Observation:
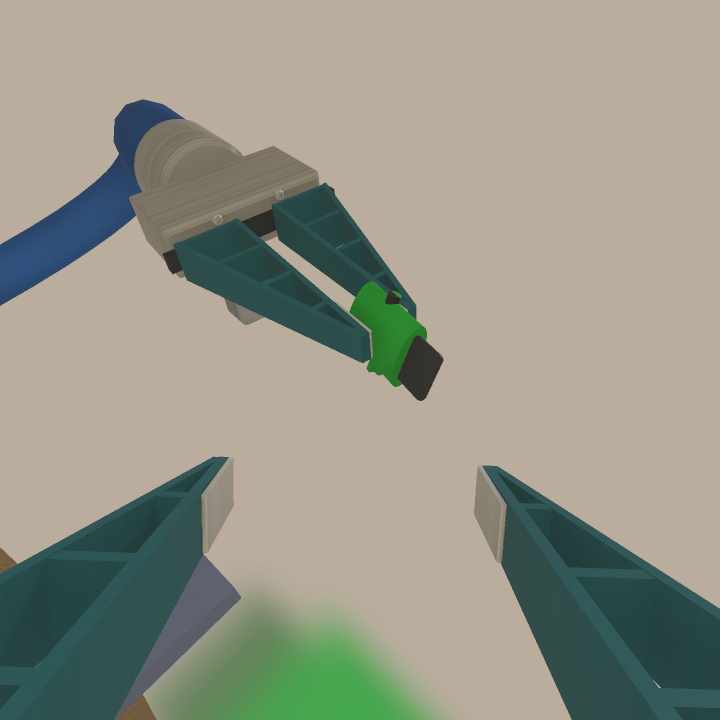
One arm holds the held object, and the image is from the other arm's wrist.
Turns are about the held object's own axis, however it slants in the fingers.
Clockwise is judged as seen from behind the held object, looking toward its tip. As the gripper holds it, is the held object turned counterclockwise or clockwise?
Counterclockwise
